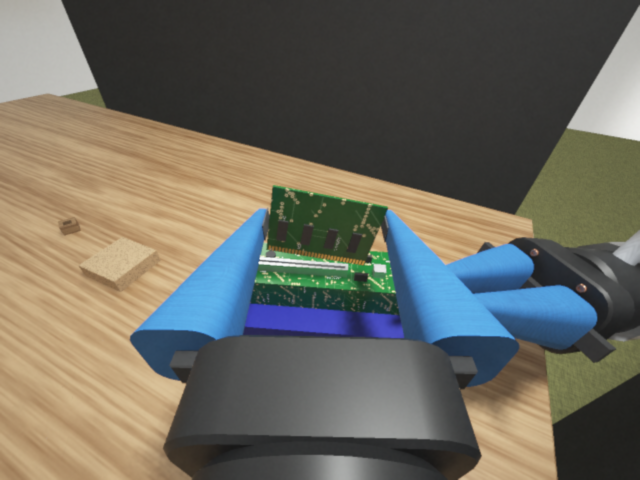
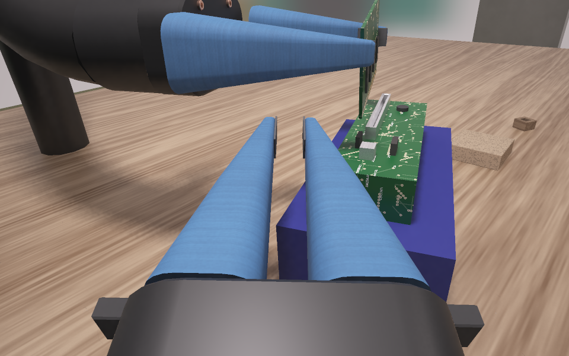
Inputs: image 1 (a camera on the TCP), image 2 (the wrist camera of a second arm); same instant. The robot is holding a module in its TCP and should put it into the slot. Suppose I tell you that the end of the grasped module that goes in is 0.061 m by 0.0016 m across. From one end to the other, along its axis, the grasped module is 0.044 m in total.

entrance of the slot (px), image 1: (298, 263)
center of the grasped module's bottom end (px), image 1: (315, 257)
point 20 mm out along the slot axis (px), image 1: (298, 239)
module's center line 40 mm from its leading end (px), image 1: (330, 203)
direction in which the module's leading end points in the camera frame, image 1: [-0.20, 0.71, 0.67]
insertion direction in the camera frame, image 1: [-0.05, 0.74, 0.67]
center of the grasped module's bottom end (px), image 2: (368, 93)
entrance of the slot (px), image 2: (379, 108)
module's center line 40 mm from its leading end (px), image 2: (371, 18)
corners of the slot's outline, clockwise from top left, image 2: (384, 94), (388, 94), (373, 126), (369, 125)
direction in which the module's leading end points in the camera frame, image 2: [0.10, 0.80, 0.59]
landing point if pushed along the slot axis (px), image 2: (367, 113)
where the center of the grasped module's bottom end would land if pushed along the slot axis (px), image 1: (315, 270)
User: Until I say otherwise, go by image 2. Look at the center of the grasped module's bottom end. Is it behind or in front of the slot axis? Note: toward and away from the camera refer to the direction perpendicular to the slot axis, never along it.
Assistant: in front
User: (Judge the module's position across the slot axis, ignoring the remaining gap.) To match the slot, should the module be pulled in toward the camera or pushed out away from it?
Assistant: Pushed out
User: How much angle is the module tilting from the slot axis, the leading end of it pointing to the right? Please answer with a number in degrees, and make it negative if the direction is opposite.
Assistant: 1
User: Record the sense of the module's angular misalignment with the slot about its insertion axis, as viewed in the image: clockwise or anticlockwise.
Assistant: anticlockwise
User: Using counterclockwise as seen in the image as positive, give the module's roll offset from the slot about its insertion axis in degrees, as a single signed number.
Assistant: 2
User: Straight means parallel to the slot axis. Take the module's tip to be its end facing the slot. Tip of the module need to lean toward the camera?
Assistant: Yes
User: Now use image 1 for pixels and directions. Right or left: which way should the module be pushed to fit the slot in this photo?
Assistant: It should be pushed to the left.
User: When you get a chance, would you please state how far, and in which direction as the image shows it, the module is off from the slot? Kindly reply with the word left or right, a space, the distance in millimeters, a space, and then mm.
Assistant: right 11.0 mm
